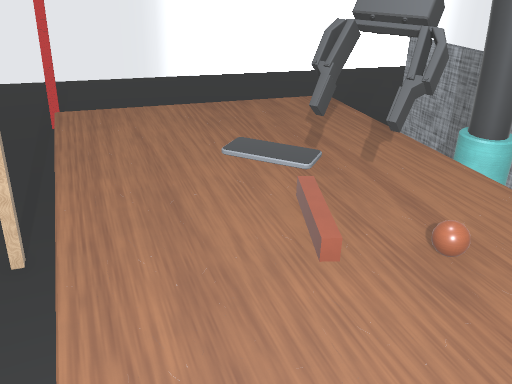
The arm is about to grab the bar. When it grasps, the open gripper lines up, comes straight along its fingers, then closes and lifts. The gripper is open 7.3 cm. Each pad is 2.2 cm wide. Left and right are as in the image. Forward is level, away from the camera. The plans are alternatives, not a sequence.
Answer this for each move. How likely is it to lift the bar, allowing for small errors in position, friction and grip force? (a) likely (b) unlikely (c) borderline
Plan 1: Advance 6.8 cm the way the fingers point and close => b
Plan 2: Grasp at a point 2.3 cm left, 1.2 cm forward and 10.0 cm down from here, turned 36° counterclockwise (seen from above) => c
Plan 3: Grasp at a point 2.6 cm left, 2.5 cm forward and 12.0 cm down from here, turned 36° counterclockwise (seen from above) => a
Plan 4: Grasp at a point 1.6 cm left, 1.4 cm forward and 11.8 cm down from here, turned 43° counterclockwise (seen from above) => a
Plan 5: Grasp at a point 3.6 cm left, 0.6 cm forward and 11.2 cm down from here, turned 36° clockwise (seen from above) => b
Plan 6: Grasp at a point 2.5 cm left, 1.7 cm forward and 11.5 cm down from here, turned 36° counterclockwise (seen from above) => a
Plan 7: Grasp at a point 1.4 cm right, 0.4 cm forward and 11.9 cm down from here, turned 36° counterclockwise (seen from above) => b
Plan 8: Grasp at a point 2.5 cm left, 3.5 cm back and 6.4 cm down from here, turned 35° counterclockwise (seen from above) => b
